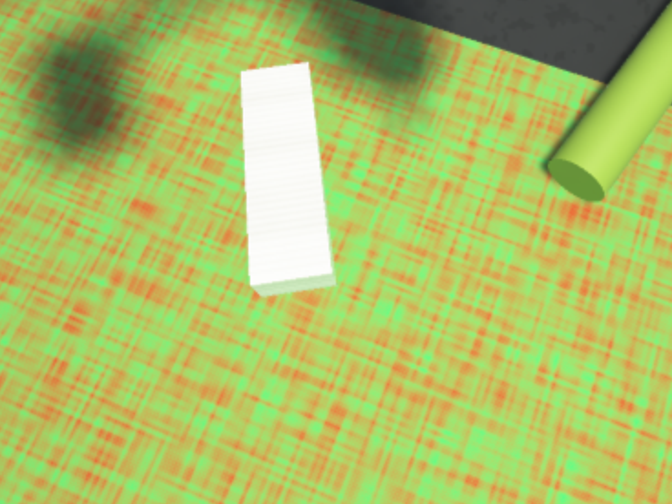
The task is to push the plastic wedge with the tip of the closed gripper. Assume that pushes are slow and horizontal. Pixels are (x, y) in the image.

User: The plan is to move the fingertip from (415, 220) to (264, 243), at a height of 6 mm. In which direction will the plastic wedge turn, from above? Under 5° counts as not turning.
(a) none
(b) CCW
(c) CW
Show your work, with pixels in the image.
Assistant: In the image, it goes mostly left.
The center of mass is at (287, 196).
The push's line passes below the center of mass.
Pushing left, below the center of mass, turns it clockwise.
Answer: c
